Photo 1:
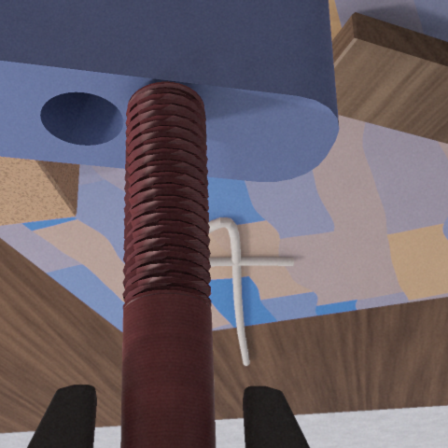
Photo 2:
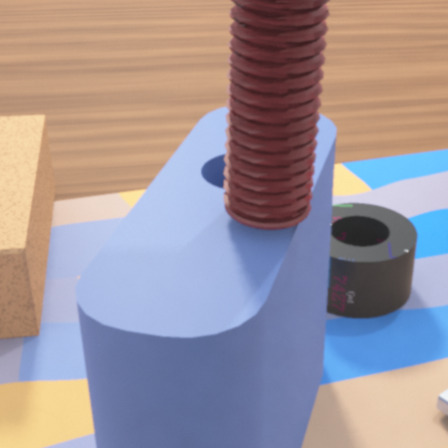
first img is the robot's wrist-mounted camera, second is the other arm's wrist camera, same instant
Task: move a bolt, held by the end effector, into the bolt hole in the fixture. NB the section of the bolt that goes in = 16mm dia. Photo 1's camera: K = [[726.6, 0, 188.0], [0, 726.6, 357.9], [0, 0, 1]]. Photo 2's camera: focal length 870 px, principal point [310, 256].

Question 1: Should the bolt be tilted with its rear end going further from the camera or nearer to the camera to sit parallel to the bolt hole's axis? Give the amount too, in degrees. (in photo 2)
1° further
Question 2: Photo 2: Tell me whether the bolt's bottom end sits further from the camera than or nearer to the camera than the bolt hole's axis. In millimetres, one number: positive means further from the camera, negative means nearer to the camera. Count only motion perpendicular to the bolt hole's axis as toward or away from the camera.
-17.9
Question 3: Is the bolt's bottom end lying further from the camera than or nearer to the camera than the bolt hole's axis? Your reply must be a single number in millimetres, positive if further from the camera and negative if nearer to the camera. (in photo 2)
-17.9
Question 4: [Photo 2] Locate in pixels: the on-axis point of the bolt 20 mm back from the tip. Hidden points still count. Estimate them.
[273, 105]
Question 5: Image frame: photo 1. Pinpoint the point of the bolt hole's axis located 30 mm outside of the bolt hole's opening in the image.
[74, 249]
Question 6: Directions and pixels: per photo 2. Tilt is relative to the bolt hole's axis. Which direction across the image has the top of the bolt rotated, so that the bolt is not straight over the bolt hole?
Right
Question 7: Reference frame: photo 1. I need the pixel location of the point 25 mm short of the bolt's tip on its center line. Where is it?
[166, 215]
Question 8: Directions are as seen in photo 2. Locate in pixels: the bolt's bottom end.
[267, 208]
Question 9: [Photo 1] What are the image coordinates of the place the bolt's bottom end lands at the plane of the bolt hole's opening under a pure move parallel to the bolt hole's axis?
[166, 101]
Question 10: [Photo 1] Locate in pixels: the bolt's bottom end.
[166, 108]
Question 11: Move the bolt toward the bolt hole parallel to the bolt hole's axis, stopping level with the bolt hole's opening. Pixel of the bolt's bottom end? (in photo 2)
[267, 216]
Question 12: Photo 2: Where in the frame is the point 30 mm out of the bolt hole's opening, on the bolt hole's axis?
[243, 20]
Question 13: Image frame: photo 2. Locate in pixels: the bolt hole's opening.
[244, 170]
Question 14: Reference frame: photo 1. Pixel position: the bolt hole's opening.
[82, 120]
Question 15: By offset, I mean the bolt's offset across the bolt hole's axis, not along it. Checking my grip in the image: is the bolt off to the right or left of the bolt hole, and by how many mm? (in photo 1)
Right, 16.8 mm
